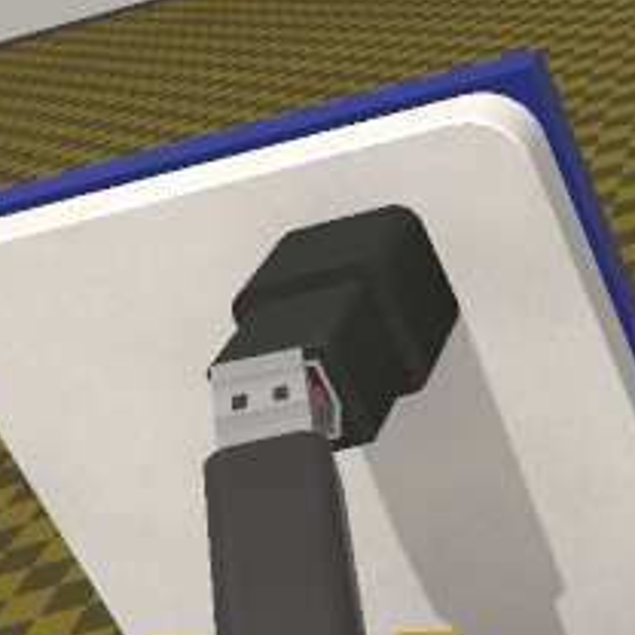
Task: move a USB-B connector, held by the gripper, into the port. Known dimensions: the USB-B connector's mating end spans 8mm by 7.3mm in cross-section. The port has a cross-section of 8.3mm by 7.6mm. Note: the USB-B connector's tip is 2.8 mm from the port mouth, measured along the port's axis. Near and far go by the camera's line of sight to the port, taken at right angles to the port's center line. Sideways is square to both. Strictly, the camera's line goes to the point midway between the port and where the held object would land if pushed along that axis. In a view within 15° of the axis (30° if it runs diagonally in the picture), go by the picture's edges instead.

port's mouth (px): (291,407)
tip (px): (264,381)
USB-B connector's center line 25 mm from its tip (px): (287,587)
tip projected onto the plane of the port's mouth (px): (274,366)
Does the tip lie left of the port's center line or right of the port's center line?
left
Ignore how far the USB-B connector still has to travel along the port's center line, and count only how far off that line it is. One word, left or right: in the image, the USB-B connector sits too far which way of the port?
left
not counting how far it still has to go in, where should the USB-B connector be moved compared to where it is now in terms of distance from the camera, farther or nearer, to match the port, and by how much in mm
farther, 3.2 mm
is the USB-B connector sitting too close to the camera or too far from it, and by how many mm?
too close to the camera, 3.2 mm
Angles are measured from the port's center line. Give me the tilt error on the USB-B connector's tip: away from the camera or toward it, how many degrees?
Toward the camera, 2°
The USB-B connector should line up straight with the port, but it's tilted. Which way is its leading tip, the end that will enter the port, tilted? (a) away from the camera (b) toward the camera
b
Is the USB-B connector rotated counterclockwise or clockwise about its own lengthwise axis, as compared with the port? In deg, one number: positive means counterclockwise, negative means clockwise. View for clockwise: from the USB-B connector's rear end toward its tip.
-15
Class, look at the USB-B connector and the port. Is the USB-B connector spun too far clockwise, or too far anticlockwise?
clockwise
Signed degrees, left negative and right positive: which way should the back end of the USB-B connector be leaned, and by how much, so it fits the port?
-26°
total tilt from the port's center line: 26°
